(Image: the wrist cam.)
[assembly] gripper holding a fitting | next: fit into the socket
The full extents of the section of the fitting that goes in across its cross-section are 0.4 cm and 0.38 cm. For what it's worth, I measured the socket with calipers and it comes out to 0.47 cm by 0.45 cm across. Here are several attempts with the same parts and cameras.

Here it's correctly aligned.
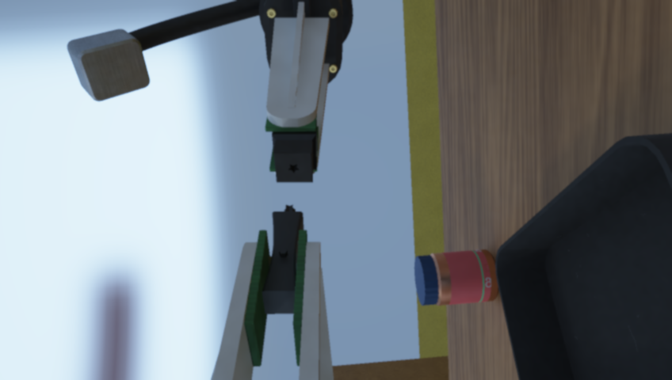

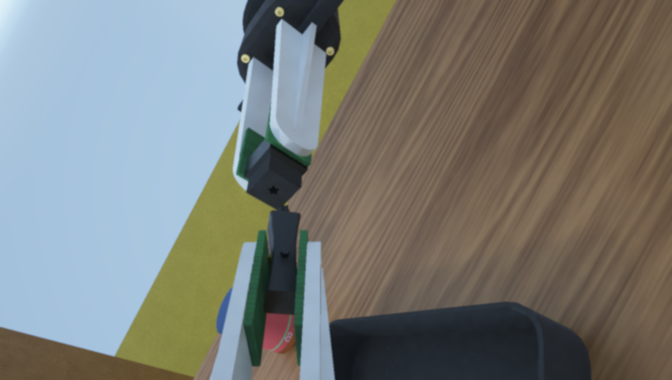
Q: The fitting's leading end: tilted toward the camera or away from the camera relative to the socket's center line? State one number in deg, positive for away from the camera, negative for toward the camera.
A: -1
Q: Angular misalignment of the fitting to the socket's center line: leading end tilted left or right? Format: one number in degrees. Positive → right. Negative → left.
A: -2
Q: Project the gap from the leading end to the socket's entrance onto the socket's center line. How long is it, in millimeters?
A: 10.2 mm

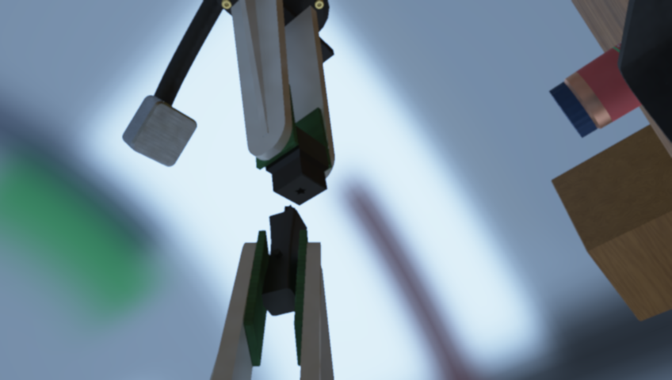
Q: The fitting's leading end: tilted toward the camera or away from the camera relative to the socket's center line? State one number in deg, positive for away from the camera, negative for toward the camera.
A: +15
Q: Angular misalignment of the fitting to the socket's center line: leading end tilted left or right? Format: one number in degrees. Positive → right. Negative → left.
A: +8
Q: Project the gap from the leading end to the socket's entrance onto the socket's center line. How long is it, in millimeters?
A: 10.8 mm

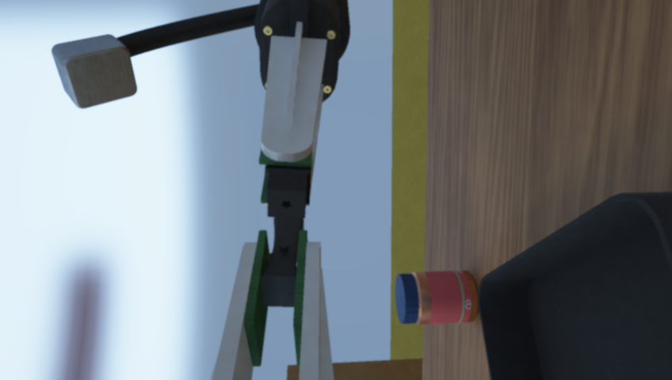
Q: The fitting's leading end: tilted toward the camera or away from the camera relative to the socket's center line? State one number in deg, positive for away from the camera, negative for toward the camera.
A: +14
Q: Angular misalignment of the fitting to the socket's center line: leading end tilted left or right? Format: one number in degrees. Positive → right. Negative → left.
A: +2
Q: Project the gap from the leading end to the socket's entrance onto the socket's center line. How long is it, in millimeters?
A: 11.2 mm

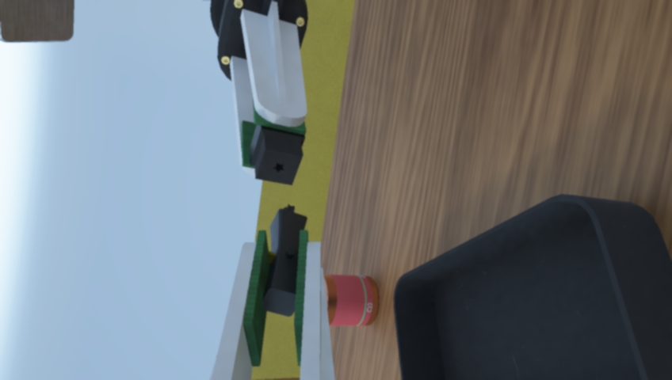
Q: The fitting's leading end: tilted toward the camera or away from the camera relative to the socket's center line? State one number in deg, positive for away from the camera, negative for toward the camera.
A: 0
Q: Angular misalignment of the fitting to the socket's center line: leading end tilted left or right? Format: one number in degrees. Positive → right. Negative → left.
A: +9
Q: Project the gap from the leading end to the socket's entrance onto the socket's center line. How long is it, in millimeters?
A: 18.3 mm

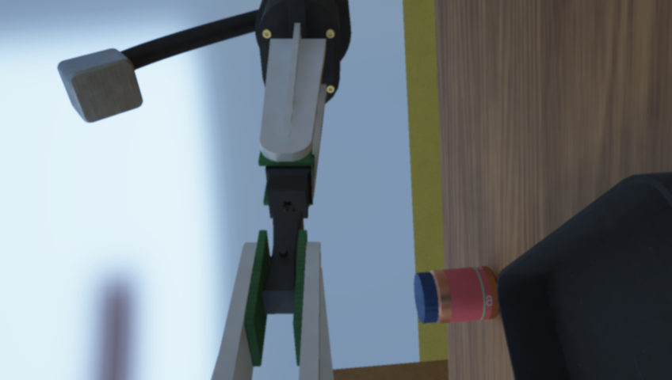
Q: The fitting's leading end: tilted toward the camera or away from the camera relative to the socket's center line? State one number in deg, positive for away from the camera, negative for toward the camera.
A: 0
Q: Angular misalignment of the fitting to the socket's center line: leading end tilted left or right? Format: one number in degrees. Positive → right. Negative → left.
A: 0
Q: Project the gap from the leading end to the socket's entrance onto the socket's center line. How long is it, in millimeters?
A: 8.9 mm

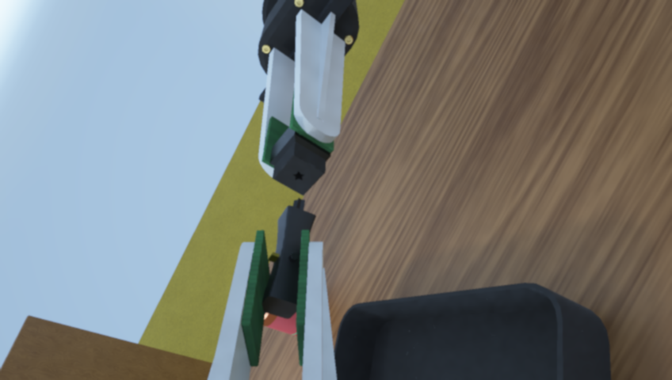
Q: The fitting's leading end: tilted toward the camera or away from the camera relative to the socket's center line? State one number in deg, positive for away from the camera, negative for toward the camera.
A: -10
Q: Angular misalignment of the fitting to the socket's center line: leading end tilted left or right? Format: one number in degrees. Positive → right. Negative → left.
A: +5
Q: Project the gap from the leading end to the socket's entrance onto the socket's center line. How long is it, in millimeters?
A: 19.3 mm

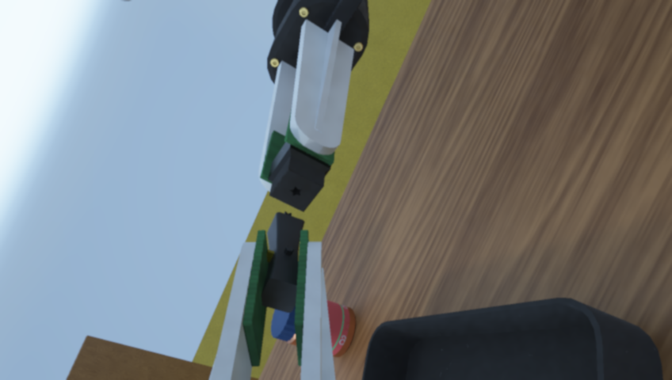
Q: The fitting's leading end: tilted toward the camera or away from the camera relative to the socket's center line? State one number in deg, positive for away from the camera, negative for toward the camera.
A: +8
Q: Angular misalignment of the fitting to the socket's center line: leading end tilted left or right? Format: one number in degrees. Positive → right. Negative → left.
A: -3
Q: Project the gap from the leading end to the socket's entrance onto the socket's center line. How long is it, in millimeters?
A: 7.5 mm
